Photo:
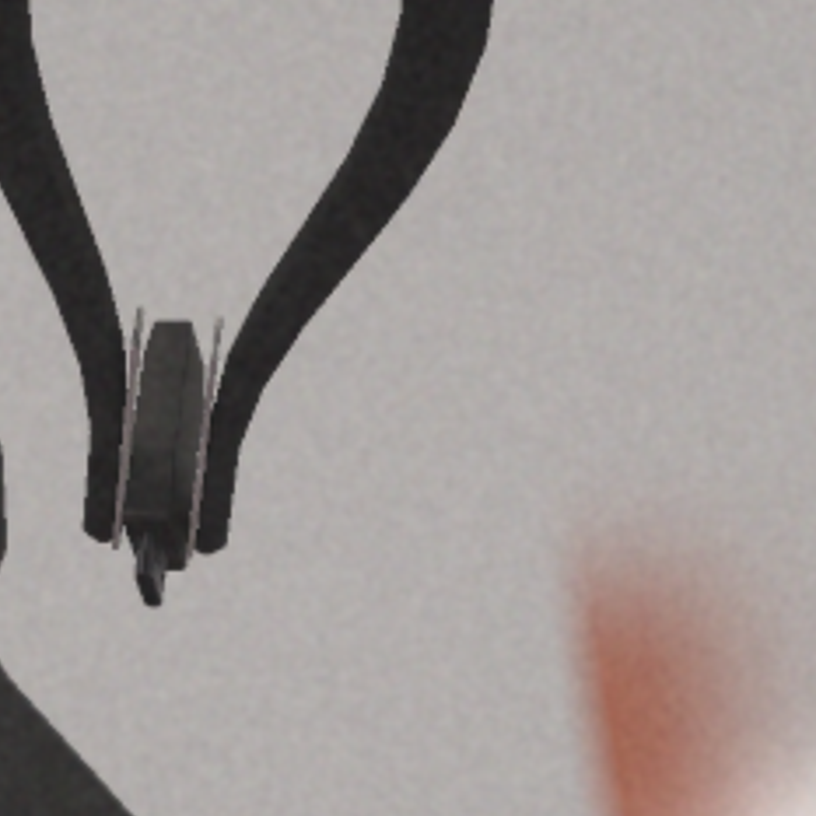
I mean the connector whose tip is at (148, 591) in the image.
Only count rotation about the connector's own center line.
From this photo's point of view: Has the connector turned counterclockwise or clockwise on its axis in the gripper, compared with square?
counterclockwise
